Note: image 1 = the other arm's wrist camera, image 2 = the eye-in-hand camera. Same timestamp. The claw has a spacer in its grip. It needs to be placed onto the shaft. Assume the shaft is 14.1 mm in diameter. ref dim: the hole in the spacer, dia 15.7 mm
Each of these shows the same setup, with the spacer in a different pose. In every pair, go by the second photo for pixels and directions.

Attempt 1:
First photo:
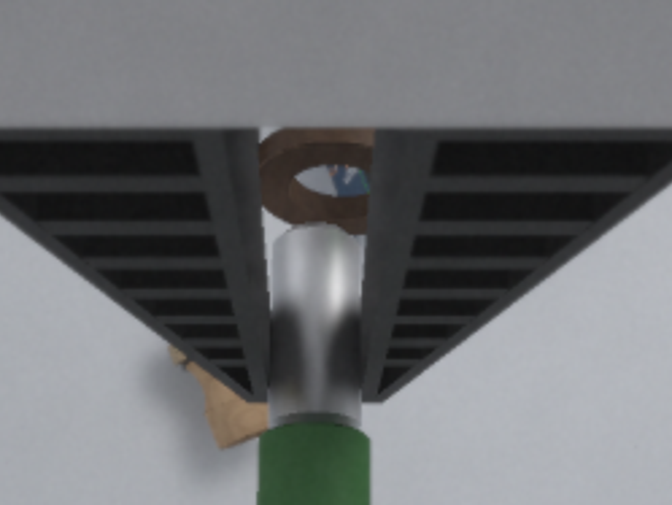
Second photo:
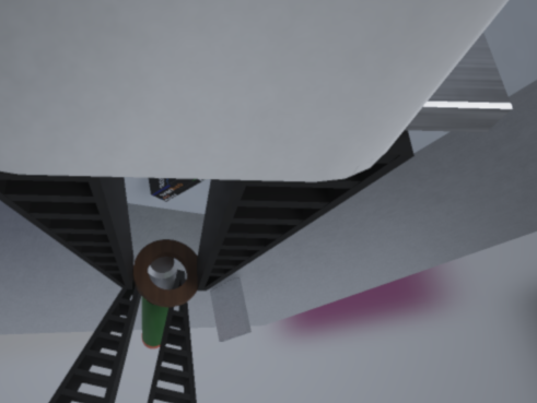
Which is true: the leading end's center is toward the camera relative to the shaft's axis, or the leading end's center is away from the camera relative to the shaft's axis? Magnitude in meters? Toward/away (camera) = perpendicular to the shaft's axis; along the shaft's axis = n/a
toward, 0.007 m

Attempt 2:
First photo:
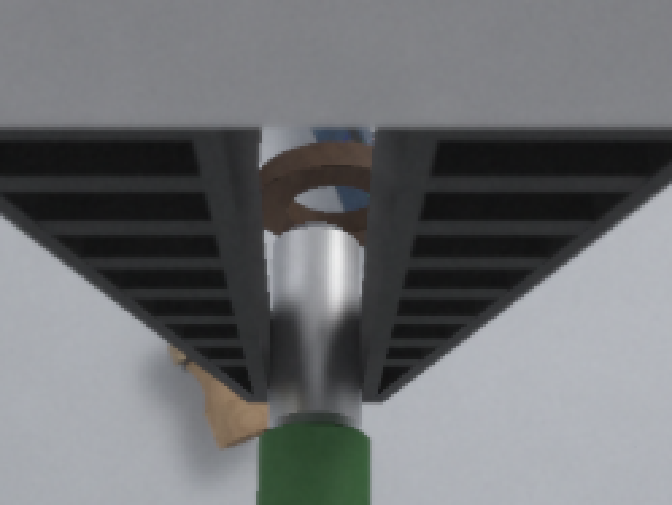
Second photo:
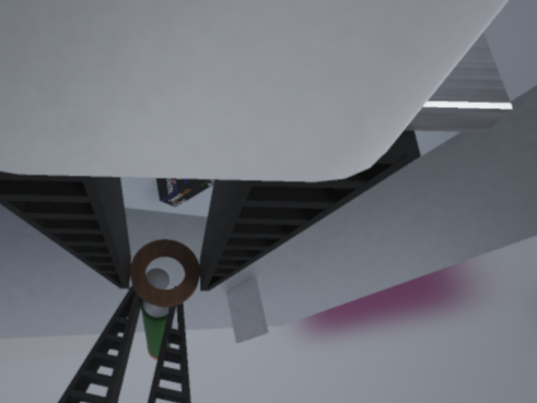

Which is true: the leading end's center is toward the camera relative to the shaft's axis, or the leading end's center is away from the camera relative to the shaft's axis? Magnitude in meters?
0.000 m

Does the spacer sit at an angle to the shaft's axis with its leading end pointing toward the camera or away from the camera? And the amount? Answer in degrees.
0°
